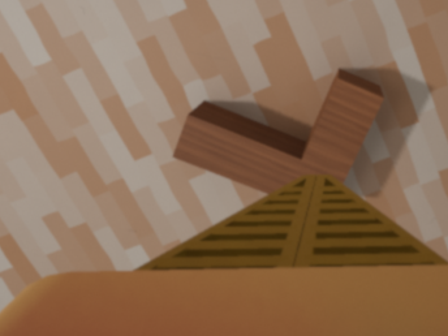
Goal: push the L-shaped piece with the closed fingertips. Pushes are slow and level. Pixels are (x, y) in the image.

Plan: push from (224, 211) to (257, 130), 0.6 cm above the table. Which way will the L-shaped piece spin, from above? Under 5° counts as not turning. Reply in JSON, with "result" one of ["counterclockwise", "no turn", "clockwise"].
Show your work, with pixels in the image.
In the image, it goes mostly up.
The center of mass is at (291, 144). Projected to the push's height, it's at (293, 140).
The push's line passes left of the center of mass.
Pushing up, left of the center of mass, turns it clockwise.
Answer: {"result": "clockwise"}
